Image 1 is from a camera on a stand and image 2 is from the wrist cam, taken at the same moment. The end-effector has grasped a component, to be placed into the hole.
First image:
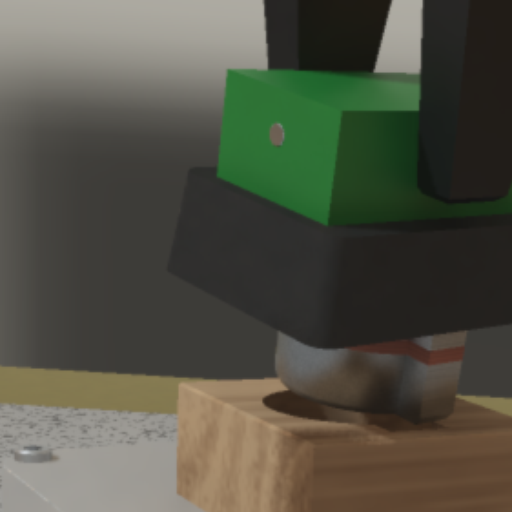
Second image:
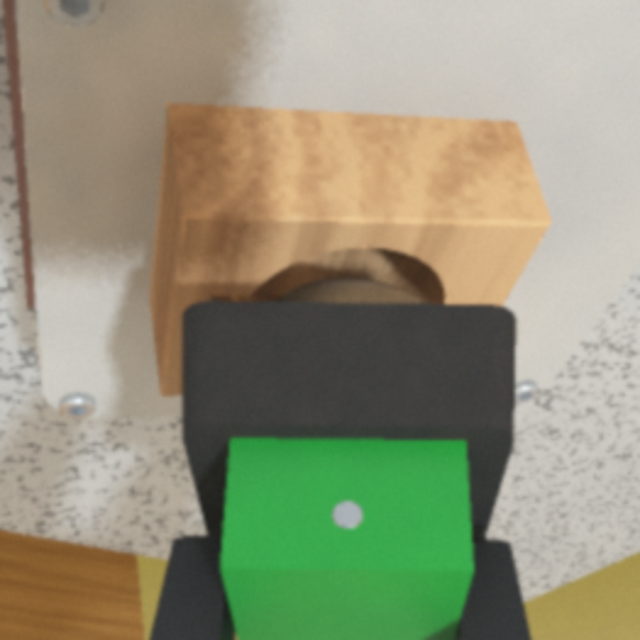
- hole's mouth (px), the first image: (357, 404)
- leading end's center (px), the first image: (359, 382)
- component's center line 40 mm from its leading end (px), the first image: (400, 91)
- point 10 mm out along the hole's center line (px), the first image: (361, 333)
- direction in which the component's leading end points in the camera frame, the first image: [-0.16, 0.90, 0.40]
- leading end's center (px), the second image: (348, 337)
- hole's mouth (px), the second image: (342, 317)
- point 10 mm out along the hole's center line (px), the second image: (357, 384)
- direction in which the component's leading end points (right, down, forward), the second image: [0.01, -0.87, 0.49]
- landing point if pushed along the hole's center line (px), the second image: (343, 318)
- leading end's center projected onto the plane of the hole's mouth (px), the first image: (358, 404)
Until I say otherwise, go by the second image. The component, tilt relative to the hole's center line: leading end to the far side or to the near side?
far side
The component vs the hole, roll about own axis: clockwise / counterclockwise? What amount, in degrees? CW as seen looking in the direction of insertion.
counterclockwise, 13°
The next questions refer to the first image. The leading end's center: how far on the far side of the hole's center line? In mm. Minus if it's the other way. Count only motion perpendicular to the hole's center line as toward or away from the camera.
0.2
